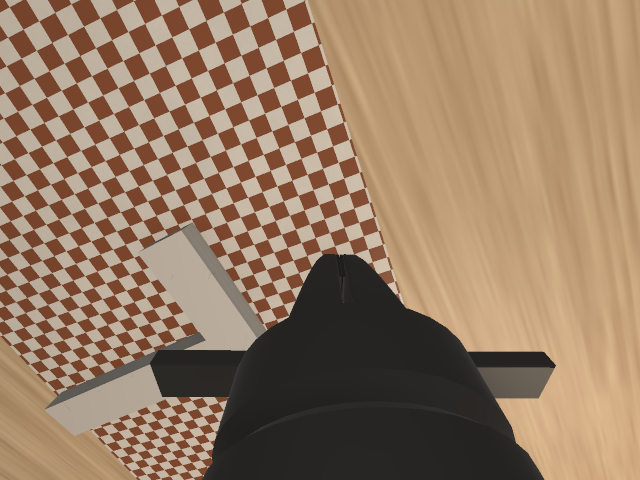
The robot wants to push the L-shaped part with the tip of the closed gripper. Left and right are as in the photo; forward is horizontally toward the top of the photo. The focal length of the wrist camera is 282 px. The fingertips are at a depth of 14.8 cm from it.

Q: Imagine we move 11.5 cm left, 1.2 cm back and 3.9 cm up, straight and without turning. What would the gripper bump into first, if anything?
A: Nothing

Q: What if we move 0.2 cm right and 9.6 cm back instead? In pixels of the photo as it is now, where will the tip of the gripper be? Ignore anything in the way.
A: (338, 400)

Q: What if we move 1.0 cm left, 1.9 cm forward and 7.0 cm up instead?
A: (318, 317)

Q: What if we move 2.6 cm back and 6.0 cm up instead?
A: (347, 405)
